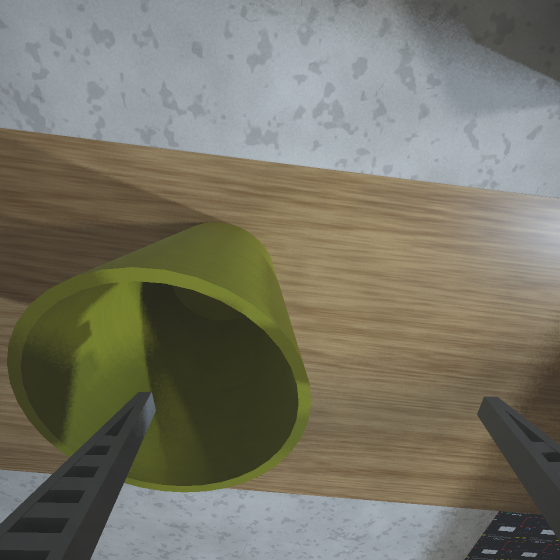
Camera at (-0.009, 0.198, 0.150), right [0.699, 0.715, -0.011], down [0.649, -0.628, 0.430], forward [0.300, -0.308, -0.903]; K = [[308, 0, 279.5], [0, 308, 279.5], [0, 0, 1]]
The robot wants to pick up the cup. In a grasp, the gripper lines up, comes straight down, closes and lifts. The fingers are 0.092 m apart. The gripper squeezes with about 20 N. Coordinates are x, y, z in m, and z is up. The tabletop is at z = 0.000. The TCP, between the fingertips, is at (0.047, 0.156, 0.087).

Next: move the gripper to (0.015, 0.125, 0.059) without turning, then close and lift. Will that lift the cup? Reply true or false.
true
